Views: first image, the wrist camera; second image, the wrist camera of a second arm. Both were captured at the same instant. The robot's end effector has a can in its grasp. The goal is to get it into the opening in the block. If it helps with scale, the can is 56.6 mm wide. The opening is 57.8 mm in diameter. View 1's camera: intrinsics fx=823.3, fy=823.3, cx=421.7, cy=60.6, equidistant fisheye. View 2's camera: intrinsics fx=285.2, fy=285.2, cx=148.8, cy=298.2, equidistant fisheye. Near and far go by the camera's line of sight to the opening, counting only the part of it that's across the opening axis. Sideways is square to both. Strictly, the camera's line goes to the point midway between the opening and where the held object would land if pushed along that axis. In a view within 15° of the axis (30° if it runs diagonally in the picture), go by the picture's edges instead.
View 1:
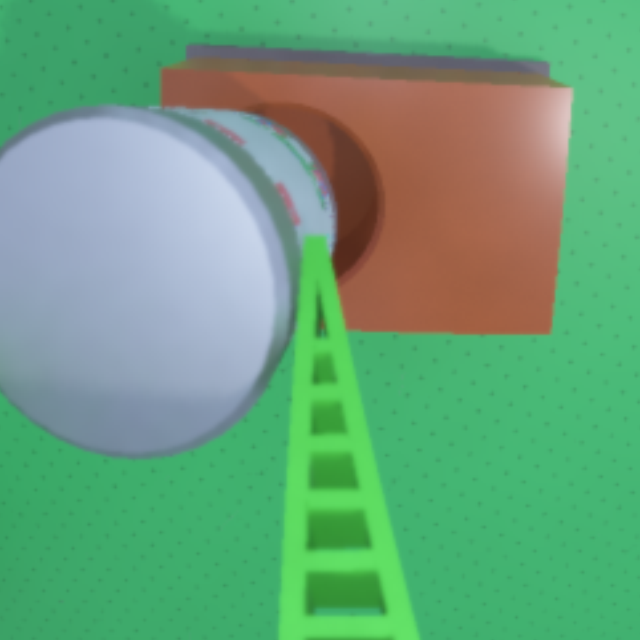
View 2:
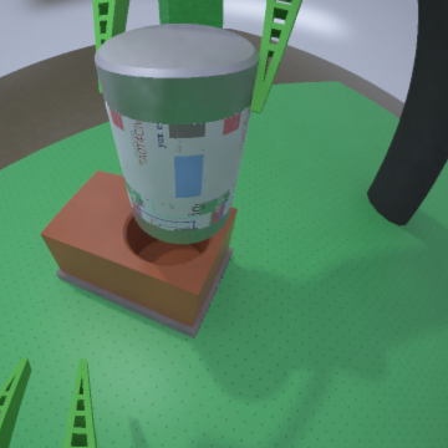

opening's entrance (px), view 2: x=168, y=228
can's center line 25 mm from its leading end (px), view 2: x=180, y=174
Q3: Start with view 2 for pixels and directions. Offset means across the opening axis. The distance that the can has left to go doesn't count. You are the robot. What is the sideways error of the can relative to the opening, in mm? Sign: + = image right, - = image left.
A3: +8.1 mm
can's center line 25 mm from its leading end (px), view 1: x=209, y=230
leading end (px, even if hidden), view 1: x=231, y=218
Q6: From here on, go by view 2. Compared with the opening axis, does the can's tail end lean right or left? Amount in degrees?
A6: left, 1.1°
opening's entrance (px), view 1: x=281, y=204
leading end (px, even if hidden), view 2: x=181, y=204
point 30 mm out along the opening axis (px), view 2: x=167, y=194
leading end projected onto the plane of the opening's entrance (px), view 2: x=180, y=236
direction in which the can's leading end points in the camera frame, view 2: [0.10, 0.34, 0.94]
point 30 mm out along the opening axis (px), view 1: x=269, y=232
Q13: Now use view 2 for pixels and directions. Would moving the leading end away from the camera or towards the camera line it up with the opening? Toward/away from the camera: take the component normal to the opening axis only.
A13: away
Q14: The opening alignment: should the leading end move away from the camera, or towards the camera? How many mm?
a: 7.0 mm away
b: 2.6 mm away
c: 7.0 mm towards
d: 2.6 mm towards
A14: a
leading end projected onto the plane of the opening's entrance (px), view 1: x=247, y=192
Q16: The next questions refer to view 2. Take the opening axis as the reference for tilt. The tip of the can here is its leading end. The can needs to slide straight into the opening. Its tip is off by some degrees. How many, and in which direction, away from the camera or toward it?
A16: 8.2 degrees, away from the camera.
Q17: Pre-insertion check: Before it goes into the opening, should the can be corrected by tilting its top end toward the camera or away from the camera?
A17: Its top end should be tilted 8.2° away from the camera.
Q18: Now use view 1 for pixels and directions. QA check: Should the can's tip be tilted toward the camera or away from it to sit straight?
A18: The tip should be tilted 6.1° toward the camera.
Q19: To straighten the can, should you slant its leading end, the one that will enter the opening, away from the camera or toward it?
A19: toward
